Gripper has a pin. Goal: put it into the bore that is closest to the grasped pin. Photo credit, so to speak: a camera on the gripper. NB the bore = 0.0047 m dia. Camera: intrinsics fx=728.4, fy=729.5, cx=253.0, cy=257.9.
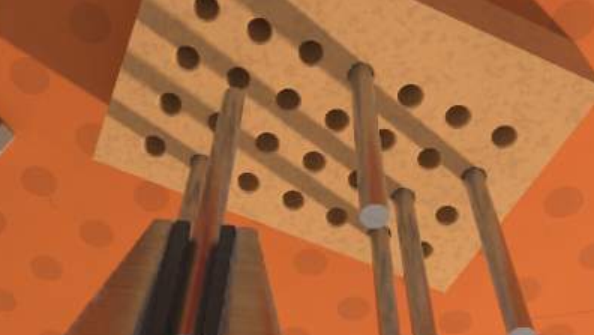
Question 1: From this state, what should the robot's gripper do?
It's lined up and straight, so guide it straight in.
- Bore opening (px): (237, 79)
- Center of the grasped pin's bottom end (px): (233, 97)
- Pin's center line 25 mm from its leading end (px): (219, 169)
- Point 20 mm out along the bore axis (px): (227, 130)
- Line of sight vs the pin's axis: 27°
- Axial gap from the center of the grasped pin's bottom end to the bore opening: 7.6 mm
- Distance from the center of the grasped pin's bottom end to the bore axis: 0.1 mm
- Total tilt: 0°
